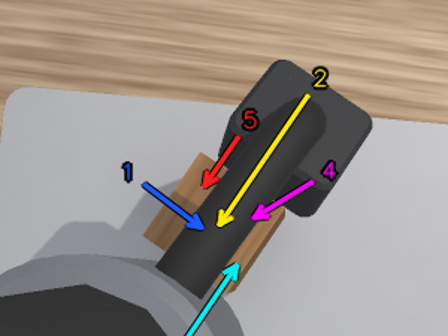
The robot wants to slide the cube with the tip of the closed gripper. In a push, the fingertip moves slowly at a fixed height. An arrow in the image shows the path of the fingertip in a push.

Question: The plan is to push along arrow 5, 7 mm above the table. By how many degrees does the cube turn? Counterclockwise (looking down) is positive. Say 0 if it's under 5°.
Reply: 16
